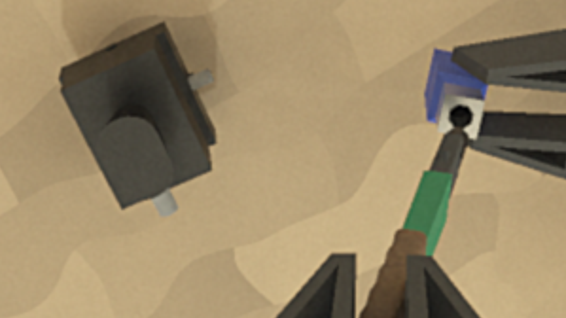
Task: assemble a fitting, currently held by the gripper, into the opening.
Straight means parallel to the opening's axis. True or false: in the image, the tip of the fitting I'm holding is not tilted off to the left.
True

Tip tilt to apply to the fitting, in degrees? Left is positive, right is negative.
+11.3°

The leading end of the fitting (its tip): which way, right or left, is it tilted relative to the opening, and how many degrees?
Right, 11.3°

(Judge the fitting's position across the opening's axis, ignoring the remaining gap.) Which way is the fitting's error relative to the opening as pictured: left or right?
Left

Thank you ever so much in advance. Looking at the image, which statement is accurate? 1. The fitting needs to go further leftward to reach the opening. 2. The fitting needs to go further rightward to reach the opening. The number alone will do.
2

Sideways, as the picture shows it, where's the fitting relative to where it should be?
Too far left

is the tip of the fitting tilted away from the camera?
no
